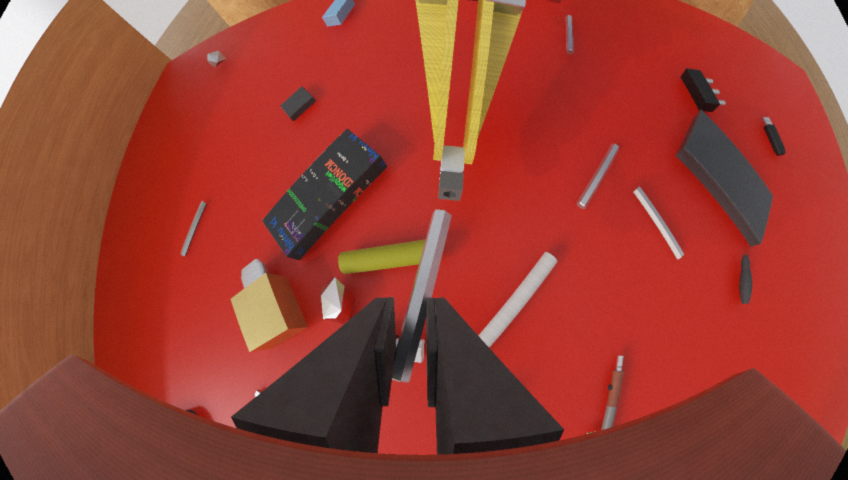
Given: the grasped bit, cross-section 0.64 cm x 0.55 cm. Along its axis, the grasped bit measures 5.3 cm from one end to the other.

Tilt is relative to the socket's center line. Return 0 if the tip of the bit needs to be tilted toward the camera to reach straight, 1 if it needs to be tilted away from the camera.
0
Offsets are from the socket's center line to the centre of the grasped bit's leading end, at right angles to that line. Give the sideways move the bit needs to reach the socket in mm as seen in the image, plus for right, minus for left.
+2.2 mm
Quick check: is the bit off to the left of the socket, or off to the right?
It's off to the left.
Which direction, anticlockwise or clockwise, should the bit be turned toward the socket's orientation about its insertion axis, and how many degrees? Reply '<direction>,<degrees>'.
anticlockwise,14
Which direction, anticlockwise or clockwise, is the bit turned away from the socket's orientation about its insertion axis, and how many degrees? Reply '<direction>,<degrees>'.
clockwise,14
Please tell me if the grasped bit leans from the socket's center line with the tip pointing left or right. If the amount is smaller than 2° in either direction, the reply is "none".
right
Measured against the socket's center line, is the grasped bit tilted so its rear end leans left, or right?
left
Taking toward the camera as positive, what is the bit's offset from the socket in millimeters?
31.4 mm
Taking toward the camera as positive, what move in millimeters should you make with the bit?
-31.4 mm
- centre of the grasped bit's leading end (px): (442, 213)
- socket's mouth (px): (449, 194)
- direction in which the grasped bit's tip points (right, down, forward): [0.25, -0.91, 0.33]
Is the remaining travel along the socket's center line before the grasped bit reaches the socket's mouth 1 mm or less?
no
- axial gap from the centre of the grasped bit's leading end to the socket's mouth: 22.7 mm
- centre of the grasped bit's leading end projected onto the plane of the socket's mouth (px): (447, 154)
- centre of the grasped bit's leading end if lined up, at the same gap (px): (446, 242)
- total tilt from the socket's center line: 9°
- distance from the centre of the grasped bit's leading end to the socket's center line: 31.5 mm
